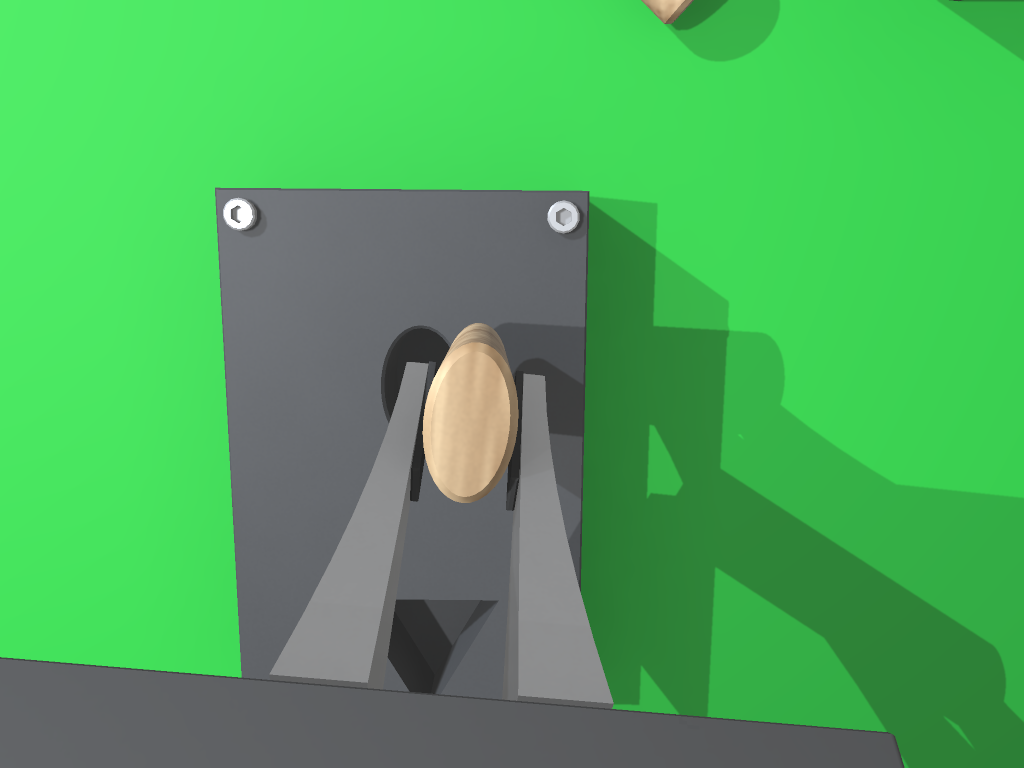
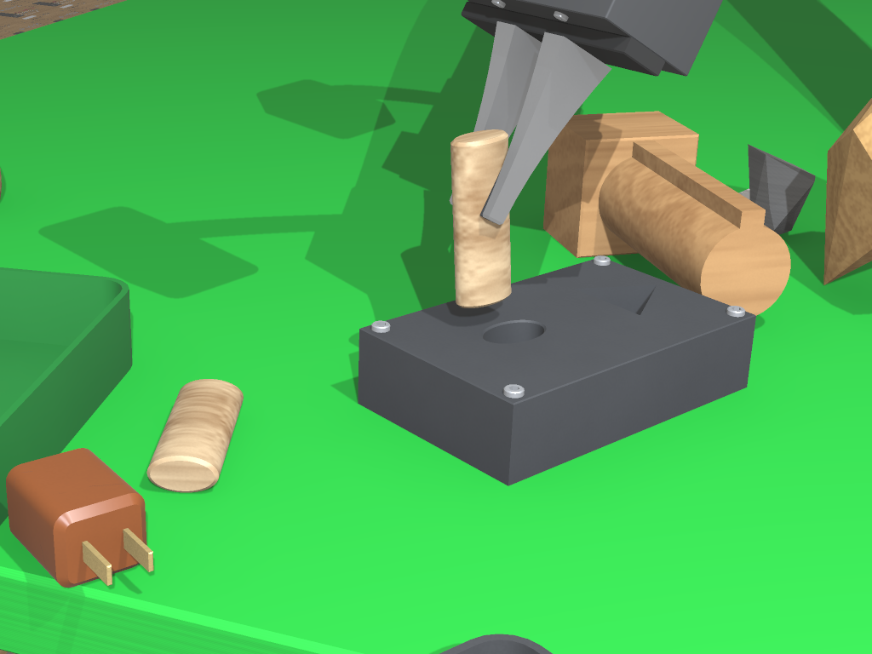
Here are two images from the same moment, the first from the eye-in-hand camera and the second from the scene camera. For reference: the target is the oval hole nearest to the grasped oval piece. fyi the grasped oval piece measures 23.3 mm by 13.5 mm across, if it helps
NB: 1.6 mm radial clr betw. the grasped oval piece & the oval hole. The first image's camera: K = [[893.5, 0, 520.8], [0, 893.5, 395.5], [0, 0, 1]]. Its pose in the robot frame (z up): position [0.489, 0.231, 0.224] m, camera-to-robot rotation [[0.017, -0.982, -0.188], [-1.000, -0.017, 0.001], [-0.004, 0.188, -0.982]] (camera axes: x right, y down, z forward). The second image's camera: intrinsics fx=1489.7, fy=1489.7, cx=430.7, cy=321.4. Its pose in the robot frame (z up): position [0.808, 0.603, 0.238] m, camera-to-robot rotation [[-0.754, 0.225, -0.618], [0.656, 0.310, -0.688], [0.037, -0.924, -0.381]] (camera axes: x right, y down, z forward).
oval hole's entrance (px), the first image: x=421, y=388
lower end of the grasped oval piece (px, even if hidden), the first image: x=475, y=378
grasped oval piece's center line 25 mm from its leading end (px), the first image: x=473, y=392
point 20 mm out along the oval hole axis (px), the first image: x=410, y=406
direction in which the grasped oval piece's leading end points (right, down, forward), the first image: [-0.04, -0.13, 0.99]
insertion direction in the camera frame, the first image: [0.00, -0.19, 0.98]
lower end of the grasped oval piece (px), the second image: x=483, y=300
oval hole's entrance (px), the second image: x=513, y=331
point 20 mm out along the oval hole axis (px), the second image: x=517, y=280
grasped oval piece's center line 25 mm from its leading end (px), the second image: x=482, y=235
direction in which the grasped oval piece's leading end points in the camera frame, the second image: [0.04, 0.92, 0.39]
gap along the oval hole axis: 9.3 mm
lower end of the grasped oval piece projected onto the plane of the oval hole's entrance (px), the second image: x=482, y=323
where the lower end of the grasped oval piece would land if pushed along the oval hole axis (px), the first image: x=477, y=370
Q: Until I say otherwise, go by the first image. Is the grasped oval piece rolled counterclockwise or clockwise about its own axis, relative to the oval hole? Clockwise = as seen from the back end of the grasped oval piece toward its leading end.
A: clockwise
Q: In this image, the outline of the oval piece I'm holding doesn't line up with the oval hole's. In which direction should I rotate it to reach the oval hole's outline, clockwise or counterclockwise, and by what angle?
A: Counterclockwise, 6°.
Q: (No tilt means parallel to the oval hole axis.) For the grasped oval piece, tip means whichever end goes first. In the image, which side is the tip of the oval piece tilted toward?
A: Left
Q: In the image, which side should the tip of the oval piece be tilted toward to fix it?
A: Right
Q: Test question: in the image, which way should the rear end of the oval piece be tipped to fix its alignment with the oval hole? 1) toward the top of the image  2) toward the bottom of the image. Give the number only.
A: 2
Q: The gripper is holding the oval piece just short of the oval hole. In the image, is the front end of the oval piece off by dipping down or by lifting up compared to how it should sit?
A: down
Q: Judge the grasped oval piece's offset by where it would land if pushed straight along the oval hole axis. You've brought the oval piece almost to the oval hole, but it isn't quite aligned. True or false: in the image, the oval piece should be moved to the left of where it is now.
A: True
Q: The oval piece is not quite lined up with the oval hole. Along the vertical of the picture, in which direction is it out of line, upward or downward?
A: Upward
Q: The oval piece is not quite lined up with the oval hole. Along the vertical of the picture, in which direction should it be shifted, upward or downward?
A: Downward
